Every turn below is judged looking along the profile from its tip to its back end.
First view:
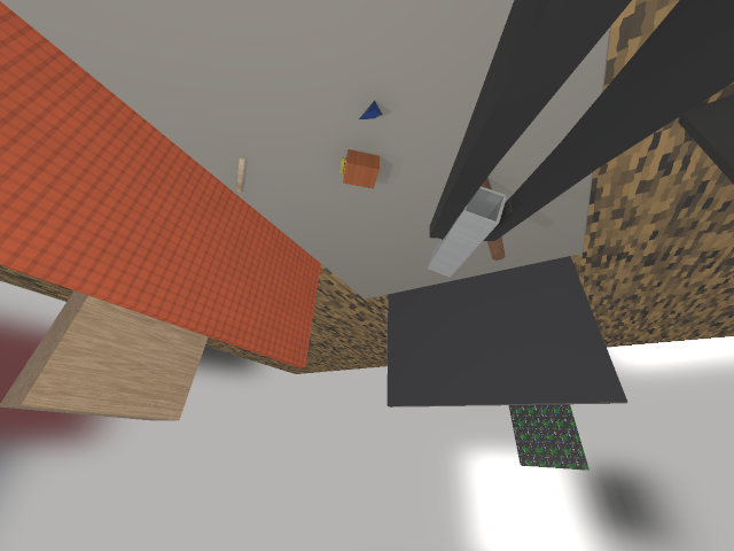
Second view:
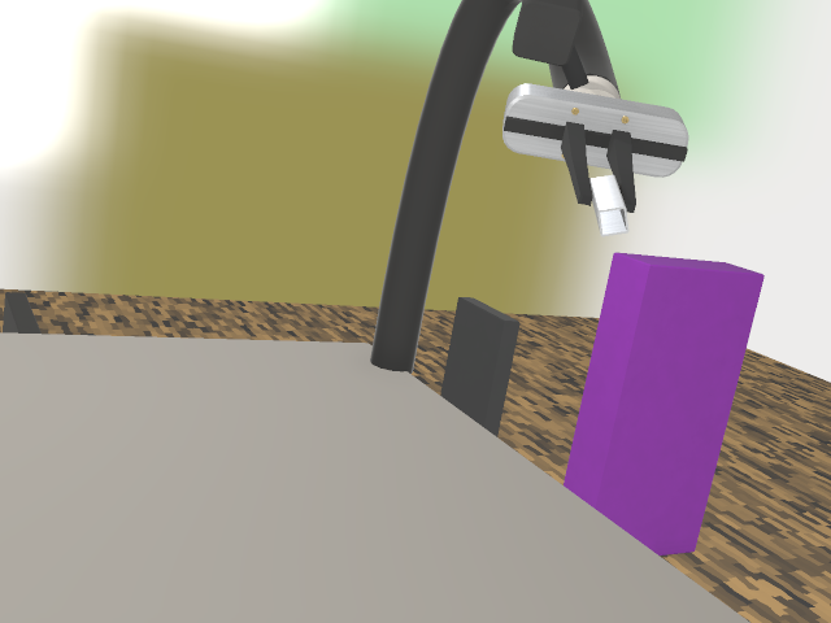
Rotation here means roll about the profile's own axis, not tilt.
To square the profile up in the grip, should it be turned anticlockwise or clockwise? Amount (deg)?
20° clockwise
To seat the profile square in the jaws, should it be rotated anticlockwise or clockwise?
Clockwise
